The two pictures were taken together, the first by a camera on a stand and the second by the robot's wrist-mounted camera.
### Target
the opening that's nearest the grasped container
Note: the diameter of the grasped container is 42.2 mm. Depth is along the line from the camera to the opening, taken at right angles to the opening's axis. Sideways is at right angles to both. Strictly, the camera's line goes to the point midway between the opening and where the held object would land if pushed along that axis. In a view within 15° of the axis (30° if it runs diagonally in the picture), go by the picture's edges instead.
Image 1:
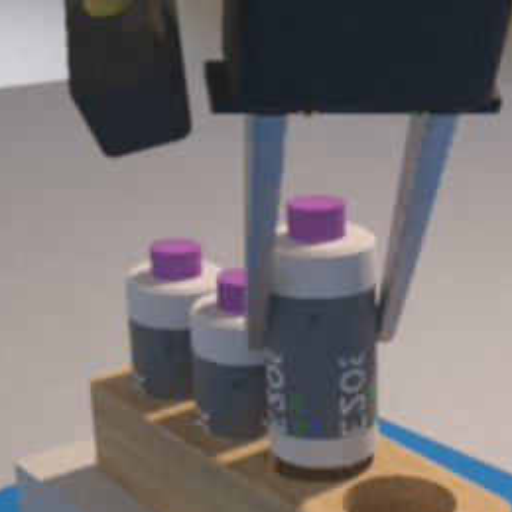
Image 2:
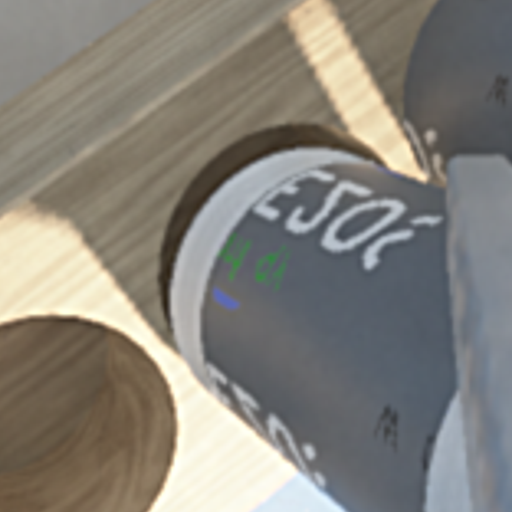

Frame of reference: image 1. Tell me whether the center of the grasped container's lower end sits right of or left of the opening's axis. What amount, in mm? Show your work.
Leading end at (324, 446), opening at (318, 456)
Gap along the axis ≈ 4.9 mm
Pushed straight in, it lands at (324, 458)
Its miss has a component of 5.8 px right
Scale that way ≈ 2.56 px/mm
Offset = 5.8 / 2.56 = 2.3 mm
Final answer: Right, 2.3 mm
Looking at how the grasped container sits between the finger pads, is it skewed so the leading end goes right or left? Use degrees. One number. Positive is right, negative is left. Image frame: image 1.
2
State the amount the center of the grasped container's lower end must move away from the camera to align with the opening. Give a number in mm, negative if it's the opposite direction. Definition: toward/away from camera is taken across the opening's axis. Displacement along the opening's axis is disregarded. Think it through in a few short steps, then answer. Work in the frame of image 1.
Image 1: leading end at (324, 446), opening at (318, 456)
Image 2: leading end at (296, 284), opening at (290, 260)
Let g be the gap along the axis, d the offset away from image 1's camera, and s the offset to the right in image 1
s ≈ 2.3 mm
In image 1 it looks 3.8 mm out along the axis: 0.89 g + 0.46 d = 3.8
In image 2 it looks 2.5 mm across the axis (down is positive): -0.49 d + 0.87 s = 2.5
Solving: g = 4.8 mm, d = -1.0 mm
Final answer: 1.0
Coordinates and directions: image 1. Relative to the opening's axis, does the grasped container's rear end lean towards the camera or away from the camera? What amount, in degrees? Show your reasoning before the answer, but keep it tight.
If it were straight, the grasped container would be seen about 63° from end-on
It's seen about 65° from end-on
Its rear end leans 65 - 63 = 2° away from the camera, so its leading end points towards the camera
Final answer: Away, 2 degrees
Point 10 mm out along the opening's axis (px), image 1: (319, 433)
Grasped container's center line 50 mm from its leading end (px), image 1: (320, 326)
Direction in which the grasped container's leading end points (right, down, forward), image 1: [-0.03, 0.89, 0.45]
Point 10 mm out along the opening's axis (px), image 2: (319, 280)
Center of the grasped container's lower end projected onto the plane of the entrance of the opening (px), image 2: (282, 274)
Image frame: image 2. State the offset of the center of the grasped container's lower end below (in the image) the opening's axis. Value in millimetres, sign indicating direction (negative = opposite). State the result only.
2.5
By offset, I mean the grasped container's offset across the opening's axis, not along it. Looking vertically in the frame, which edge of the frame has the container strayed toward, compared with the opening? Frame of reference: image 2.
The bottom edge
